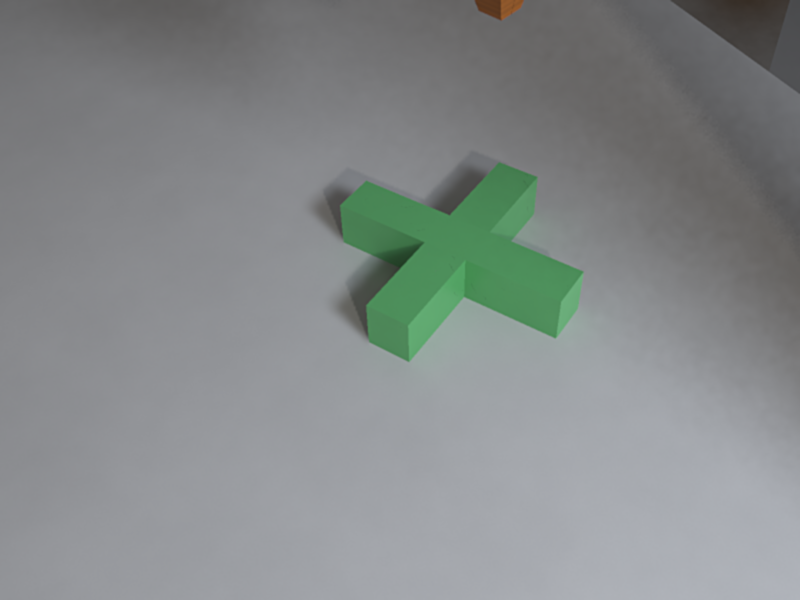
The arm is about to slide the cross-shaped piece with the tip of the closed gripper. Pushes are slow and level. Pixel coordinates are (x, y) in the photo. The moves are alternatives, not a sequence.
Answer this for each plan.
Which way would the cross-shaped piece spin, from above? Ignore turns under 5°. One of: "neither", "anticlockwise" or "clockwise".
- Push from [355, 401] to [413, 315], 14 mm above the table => neither
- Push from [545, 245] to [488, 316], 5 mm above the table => clockwise
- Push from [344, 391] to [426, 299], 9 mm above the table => neither
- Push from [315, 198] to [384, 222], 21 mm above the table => neither
